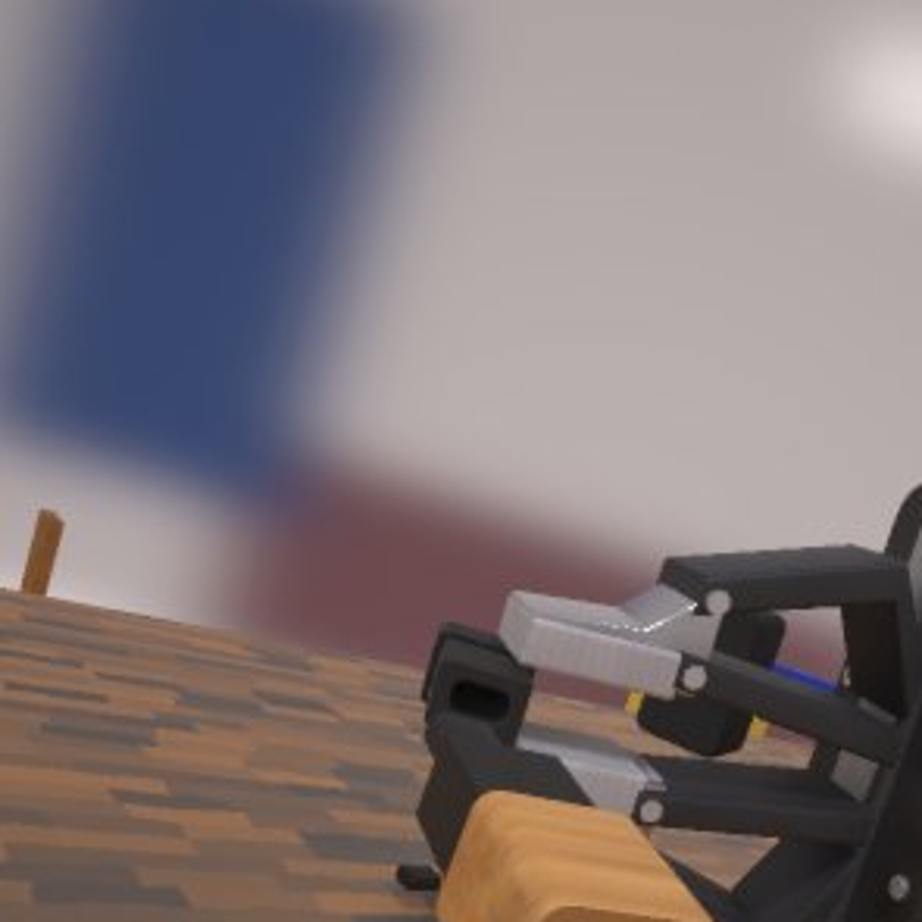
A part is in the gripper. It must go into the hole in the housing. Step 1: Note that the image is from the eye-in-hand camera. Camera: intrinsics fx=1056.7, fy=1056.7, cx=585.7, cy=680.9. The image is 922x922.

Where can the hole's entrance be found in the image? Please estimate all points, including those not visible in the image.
(479, 703)

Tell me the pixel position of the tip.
(456, 733)

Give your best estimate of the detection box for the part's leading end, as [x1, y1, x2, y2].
[424, 712, 488, 752]

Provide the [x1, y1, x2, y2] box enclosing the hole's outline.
[448, 681, 509, 724]

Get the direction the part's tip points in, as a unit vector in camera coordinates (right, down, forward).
[-0.35, -0.37, 0.86]

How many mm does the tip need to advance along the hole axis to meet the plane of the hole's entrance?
Can't tell exactly when looking along the axis: probably 13 to 34 mm. A side view would settle it.

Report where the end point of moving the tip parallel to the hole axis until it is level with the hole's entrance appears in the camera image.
(459, 686)

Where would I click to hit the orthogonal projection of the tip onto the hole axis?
(479, 753)

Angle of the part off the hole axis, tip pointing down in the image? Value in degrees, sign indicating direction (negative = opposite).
-10

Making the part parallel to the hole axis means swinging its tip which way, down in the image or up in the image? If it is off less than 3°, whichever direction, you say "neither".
Down

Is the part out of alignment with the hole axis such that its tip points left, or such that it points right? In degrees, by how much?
Left, 15°

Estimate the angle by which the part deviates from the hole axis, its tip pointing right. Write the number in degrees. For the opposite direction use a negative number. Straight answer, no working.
-15

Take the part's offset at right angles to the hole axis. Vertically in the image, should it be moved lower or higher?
Lower

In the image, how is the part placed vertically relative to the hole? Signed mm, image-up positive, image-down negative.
+3.3 mm

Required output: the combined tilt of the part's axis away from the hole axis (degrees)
18°
